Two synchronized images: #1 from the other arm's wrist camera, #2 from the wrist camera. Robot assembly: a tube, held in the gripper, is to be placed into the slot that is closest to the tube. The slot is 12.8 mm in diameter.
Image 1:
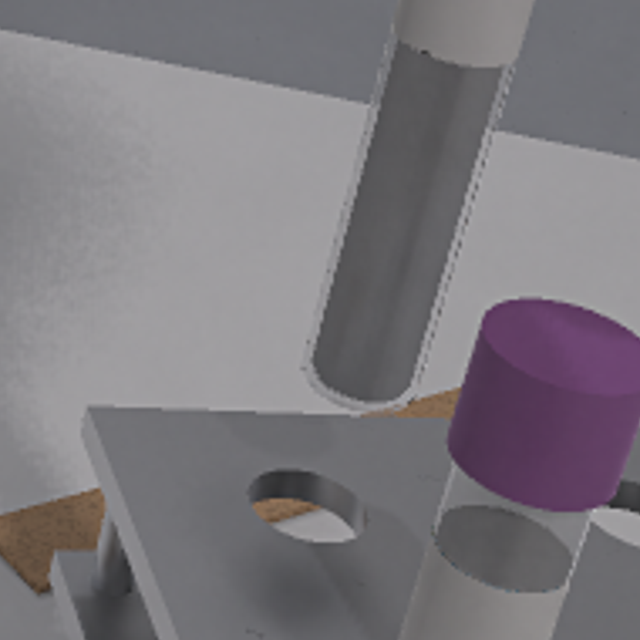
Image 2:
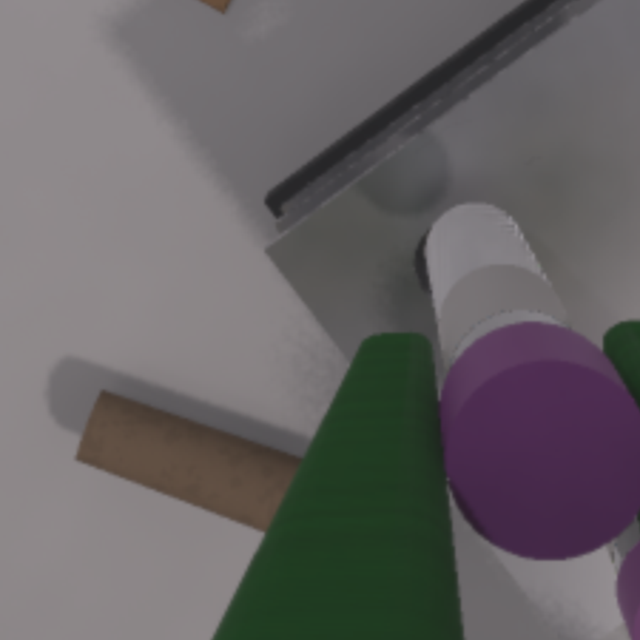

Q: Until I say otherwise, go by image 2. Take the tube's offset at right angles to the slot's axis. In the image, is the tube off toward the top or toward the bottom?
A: Top
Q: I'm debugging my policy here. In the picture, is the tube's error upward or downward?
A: Upward
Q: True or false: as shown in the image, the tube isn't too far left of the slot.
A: True
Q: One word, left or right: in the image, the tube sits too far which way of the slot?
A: right
